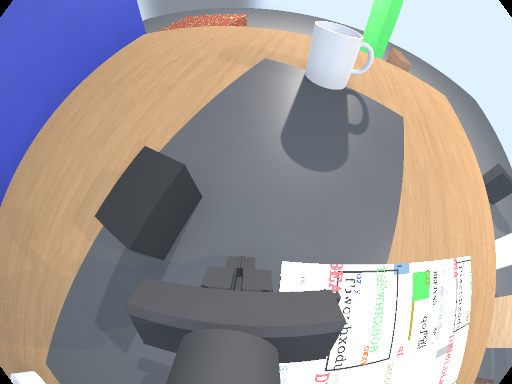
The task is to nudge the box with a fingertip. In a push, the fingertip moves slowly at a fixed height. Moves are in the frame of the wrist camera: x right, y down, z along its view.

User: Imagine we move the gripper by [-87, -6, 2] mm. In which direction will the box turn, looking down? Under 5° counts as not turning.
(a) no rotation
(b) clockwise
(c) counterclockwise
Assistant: b
